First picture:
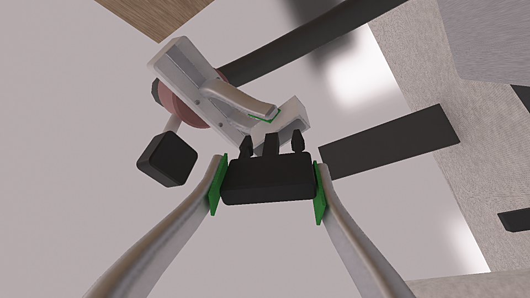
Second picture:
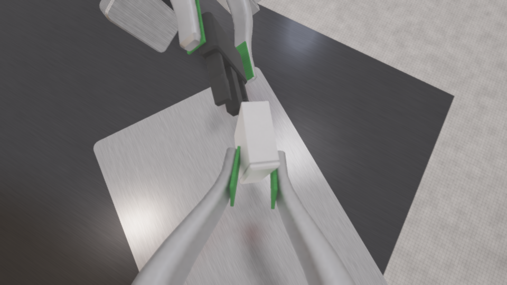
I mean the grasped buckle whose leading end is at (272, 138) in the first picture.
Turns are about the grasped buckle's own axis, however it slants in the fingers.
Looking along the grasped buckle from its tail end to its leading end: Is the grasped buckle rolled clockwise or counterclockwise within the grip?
counterclockwise
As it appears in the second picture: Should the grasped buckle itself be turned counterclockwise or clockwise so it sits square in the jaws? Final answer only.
counterclockwise
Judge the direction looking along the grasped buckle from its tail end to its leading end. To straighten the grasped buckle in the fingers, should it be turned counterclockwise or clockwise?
clockwise
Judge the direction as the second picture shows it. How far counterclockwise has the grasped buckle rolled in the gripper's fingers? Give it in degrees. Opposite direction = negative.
-13
